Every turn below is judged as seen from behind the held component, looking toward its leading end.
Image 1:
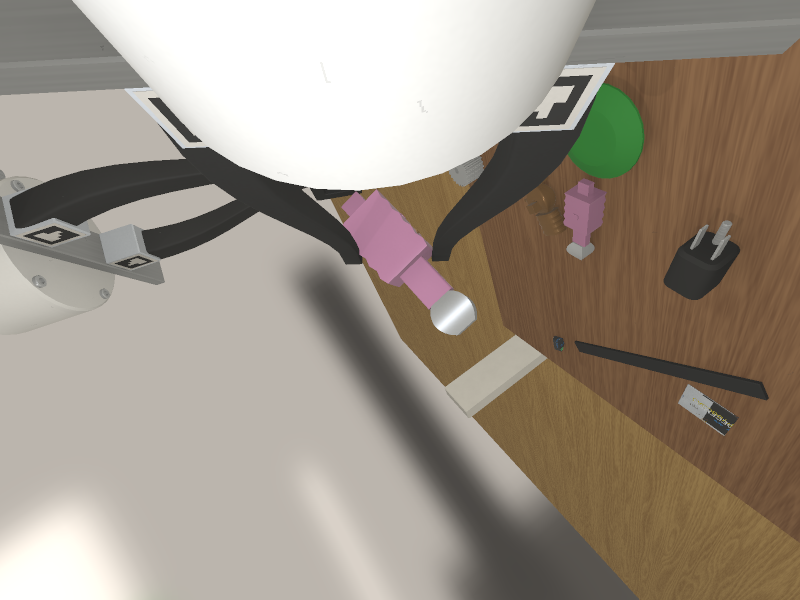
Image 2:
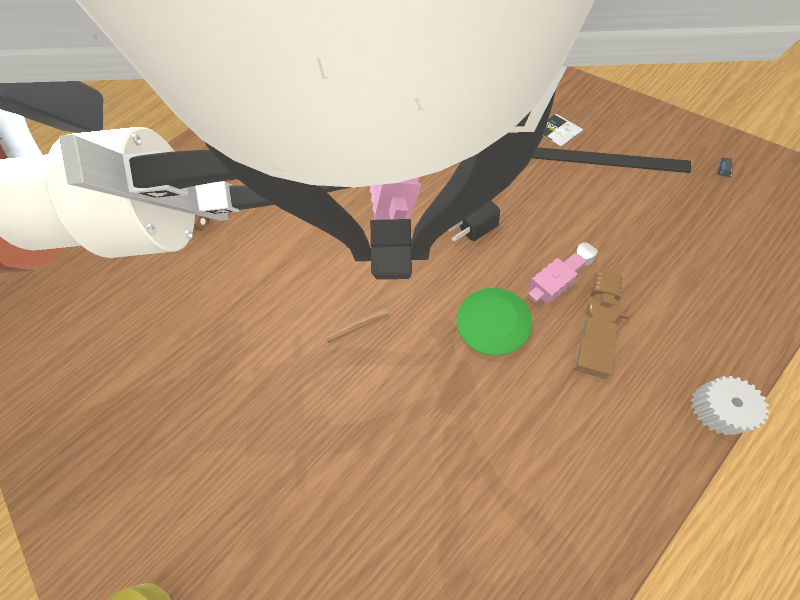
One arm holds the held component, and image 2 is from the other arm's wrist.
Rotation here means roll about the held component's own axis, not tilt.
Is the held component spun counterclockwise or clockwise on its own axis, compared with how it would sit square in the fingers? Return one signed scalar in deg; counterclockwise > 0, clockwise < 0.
18
